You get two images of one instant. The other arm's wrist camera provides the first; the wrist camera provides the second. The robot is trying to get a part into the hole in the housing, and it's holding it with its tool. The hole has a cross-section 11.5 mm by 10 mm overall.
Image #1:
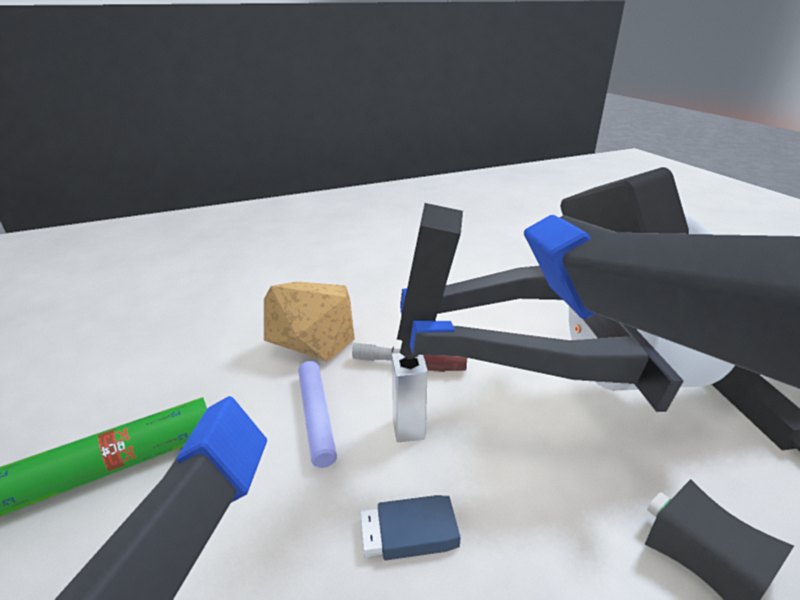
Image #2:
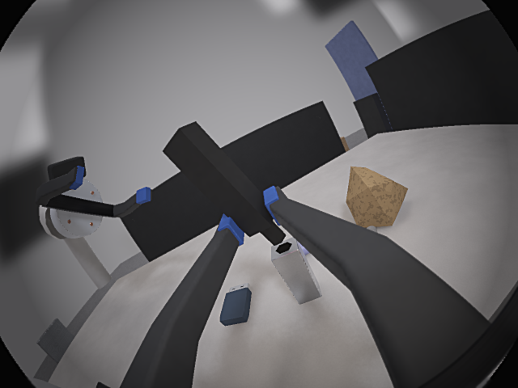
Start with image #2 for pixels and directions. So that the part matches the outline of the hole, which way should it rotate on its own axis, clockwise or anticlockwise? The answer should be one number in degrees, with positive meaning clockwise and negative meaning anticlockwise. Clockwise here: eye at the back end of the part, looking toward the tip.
-16
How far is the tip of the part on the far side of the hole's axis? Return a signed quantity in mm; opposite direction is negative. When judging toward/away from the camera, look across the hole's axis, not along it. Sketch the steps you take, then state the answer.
Image #2: tip at x=279, y=238, hole at x=283, y=247
Image #1: tip at x=409, y=351, hole at x=409, y=362
Let g be the gap along the axis, d the offset away from image #2's camera, and s the offset to the right in image #2
s ≈ 0.1 mm
In image #2 it looks 6.0 mm out along the axis: 0.85 g + 0.52 d = 6.0
In image #1 it looks 0.1 mm across the axis (right is positive): -0.94 d - 0.35 s = 0.1
Solving: g = 7.1 mm, d = -0.1 mm
So: -0.1
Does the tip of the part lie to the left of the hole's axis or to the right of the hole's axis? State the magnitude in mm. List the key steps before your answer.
Tip at x=279, y=238, hole at x=283, y=247
Gap along the axis ≈ 7.1 mm
Pushed straight in, it lands at x=283, y=247
Its miss has a component of 0.2 px to the right
Scale that way ≈ 1.63 px/mm
Offset = 0.2 / 1.63 = 0.1 mm
So: 0.1 mm right
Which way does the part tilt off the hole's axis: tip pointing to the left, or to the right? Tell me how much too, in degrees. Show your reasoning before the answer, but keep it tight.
Tip at x=279, y=238
50 mm back along its center line: x=219, y=178
If it were straight, that would be at x=238, y=163
The difference has a component of 23.3 px to the left
At about 1.91 px/mm, that's 23.3 / 1.91 = 12.2 mm
Its back end leans asin(12.2 / 50) = 14° that way, so its tip points to the right
So: 14° right
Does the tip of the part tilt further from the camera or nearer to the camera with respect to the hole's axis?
Further
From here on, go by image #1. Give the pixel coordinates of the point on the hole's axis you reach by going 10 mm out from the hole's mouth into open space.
x=409, y=346
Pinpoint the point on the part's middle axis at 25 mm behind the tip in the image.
x=417, y=316
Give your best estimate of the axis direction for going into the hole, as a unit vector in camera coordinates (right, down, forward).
[0.01, 0.85, 0.52]
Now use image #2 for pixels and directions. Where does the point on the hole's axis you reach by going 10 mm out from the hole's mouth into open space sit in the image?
x=276, y=235
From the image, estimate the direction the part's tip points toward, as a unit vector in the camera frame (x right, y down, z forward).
[0.65, 0.70, 0.29]
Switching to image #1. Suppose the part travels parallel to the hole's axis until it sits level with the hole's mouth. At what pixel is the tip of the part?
x=409, y=362
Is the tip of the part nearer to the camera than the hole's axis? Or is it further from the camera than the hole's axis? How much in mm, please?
0.1 mm further
